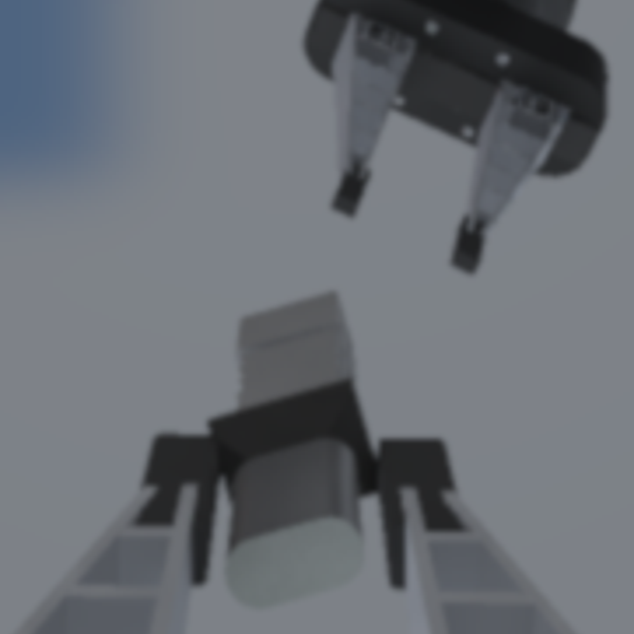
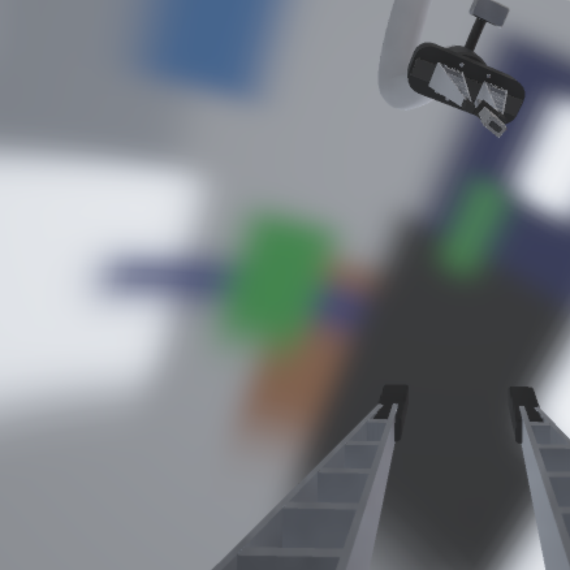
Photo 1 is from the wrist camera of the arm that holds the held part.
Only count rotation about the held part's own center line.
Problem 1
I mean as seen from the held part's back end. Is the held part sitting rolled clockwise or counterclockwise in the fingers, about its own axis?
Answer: counterclockwise
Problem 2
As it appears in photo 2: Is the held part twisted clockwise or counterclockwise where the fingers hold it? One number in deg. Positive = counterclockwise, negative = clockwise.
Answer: -17
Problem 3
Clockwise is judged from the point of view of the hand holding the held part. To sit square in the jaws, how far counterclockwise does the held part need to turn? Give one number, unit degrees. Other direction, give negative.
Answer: -17
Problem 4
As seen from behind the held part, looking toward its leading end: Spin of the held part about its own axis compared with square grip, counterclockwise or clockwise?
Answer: counterclockwise
